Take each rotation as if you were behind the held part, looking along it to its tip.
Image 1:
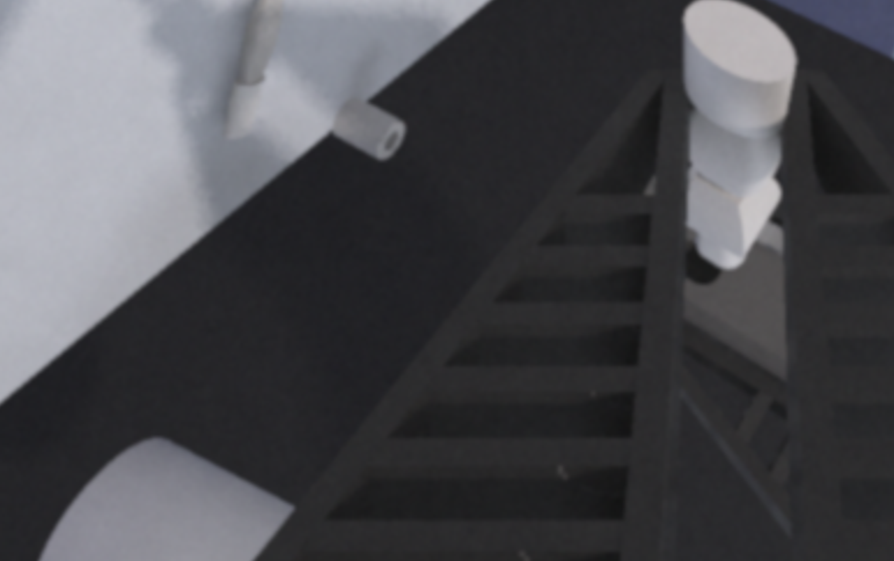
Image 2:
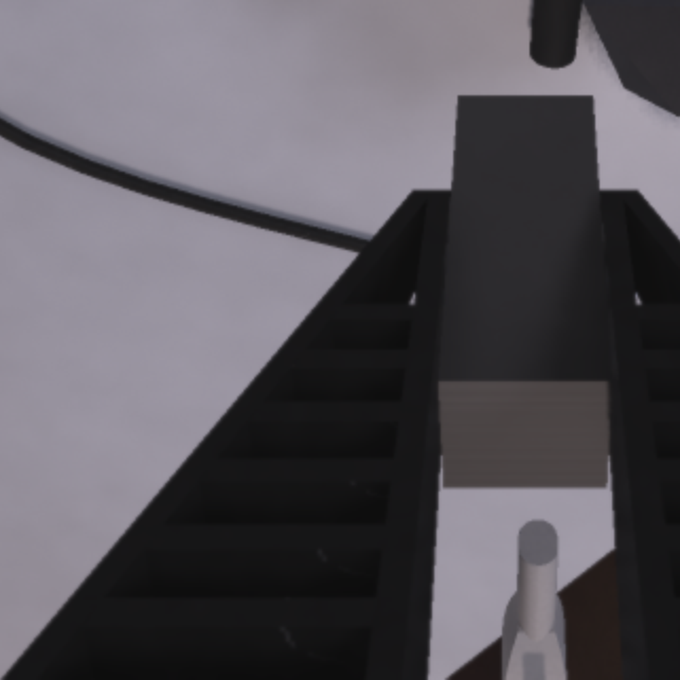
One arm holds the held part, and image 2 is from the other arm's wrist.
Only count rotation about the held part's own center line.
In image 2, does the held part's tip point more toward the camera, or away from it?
toward
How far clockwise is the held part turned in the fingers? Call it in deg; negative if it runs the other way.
32
